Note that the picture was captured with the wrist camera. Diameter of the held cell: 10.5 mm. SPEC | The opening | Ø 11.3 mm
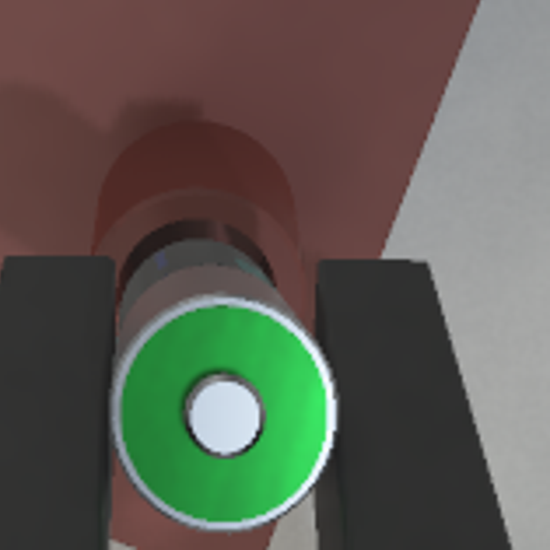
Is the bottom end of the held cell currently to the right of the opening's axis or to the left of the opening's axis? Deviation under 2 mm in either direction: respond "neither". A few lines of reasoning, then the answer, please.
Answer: Tip at (199, 321), opening at (196, 297)
Gap along the axis ≈ 9.1 mm
Pushed straight in, it lands at (198, 272)
Its miss has a component of 2.2 px right
Scale that way ≈ 14.36 px/mm
Offset = 2.2 / 14.36 = 0.2 mm
Final answer: neither
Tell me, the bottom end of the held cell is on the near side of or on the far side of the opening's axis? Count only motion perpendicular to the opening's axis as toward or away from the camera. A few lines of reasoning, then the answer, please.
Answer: Tip at (199, 321), opening at (196, 297)
Gap along the axis ≈ 9.1 mm
Pushed straight in, it lands at (198, 272)
Its miss has a component of 25.1 px to the near side
Scale that way ≈ 13.95 px/mm
Offset = 25.1 / 13.95 = 1.8 mm
Final answer: Near side
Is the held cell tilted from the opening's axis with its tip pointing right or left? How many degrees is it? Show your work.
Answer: Tip at (199, 321)
30 mm back along its center line: (214, 376)
If it were straight, that would be at (201, 539)
The difference has a component of 14.2 px right
At about 19.38 px/mm, that's 14.2 / 19.38 = 0.7 mm
Its tail end leans asin(0.7 / 30) = 1° that way, so its tip points left
Final answer: 1° left
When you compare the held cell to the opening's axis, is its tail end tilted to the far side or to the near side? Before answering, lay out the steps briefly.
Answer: If it were straight, the held cell would be seen about 21° from end-on
It's seen about 5° from end-on
Its tail end leans 21 - 5 = 16° to the near side, so its tip points to the far side
Final answer: Near side
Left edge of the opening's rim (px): (115, 297)
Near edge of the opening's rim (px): (195, 218)
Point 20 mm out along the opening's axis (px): (197, 417)
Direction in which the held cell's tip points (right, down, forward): [-0.02, 0.18, 0.98]
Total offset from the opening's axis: 1.8 mm
